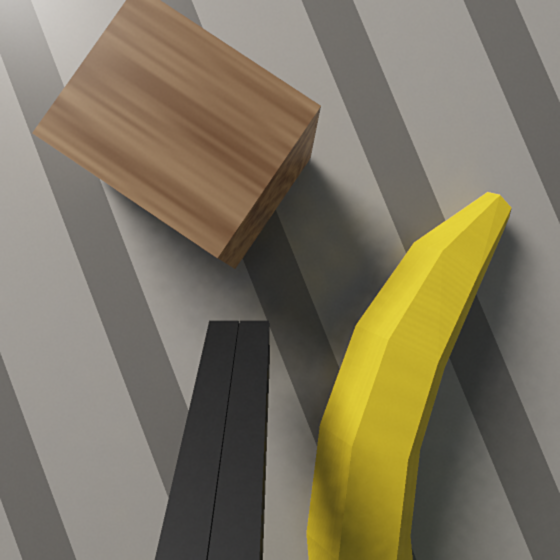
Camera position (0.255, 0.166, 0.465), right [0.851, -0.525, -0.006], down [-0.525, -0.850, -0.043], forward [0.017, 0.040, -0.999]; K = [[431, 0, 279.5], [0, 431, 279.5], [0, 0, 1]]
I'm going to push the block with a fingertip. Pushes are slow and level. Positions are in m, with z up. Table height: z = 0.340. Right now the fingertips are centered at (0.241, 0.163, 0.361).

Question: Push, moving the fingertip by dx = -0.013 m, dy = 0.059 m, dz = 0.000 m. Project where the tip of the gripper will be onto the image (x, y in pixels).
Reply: (67, 157)

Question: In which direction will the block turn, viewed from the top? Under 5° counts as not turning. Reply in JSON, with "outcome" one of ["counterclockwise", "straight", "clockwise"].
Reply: {"outcome": "clockwise"}

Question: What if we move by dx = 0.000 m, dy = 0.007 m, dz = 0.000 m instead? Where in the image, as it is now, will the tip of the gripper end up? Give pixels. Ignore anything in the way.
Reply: (226, 312)

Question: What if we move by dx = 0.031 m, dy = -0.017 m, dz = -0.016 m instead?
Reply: (374, 323)
